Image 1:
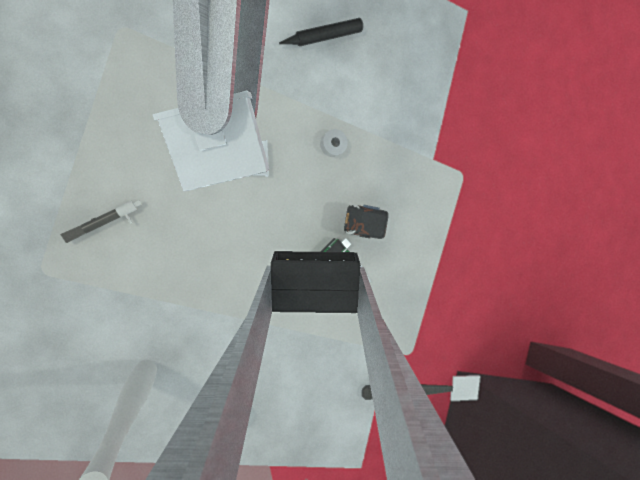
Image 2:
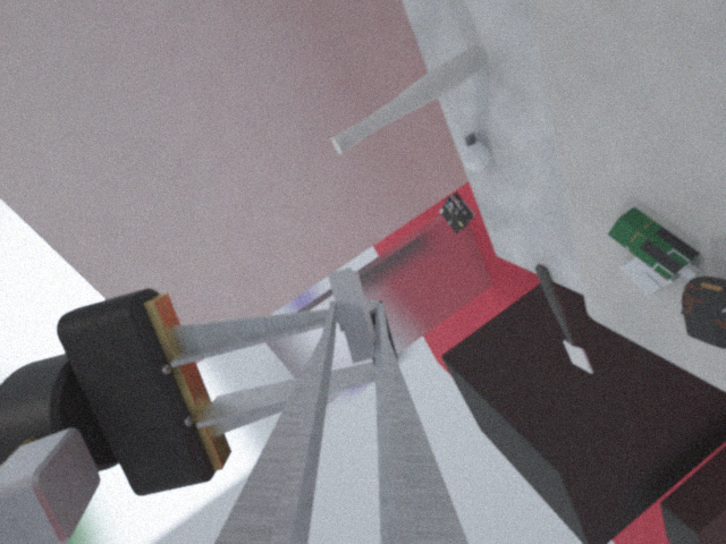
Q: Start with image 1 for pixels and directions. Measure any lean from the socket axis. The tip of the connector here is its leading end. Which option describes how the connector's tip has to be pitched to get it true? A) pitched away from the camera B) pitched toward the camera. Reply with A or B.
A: A

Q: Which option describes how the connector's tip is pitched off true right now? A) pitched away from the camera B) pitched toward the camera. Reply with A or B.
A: B

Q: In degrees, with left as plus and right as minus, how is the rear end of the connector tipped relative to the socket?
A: +13.9°

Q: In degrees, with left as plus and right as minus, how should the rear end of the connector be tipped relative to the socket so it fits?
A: -13.9°

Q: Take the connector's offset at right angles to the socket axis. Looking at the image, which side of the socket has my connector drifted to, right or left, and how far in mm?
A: Left, 34.5 mm

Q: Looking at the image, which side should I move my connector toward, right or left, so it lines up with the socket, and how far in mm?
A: Right, 34.5 mm

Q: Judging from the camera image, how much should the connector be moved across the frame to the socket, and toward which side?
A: 34.5 mm toward the right
